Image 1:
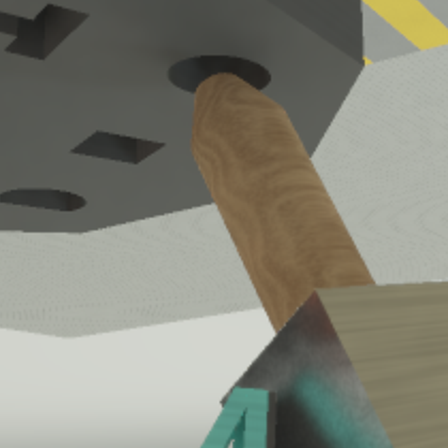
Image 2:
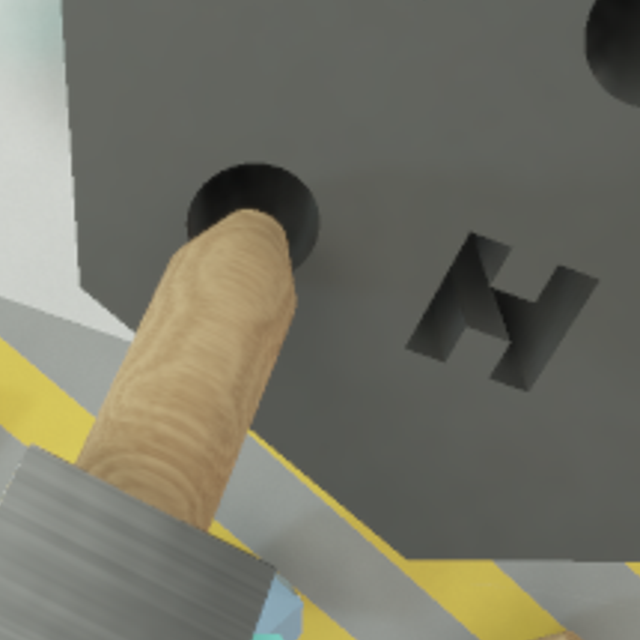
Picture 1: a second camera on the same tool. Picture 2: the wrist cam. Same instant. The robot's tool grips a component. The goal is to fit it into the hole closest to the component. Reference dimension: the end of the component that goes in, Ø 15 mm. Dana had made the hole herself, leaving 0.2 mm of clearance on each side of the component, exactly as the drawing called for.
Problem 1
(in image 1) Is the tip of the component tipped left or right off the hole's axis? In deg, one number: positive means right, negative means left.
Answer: -20
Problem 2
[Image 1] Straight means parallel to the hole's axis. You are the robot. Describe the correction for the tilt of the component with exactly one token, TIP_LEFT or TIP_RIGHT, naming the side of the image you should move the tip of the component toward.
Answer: TIP_RIGHT
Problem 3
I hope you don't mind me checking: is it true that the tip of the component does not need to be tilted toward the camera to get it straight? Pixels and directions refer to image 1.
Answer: No
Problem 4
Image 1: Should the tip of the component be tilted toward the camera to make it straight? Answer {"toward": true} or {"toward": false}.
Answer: {"toward": true}
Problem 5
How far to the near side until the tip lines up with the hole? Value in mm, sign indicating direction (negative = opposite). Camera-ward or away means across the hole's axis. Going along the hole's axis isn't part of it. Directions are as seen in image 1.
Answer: 0.0
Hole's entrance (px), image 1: (219, 77)
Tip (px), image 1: (218, 90)
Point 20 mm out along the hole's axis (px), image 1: (220, 202)
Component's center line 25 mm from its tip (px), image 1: (281, 218)
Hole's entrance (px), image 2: (253, 225)
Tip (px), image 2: (255, 233)
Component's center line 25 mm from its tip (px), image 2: (184, 397)
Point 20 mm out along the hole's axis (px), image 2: (256, 308)
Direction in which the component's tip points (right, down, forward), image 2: [0.36, -0.76, 0.54]
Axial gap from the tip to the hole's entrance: 2.2 mm
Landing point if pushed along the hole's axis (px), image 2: (254, 225)
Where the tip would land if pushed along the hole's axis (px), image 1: (218, 76)
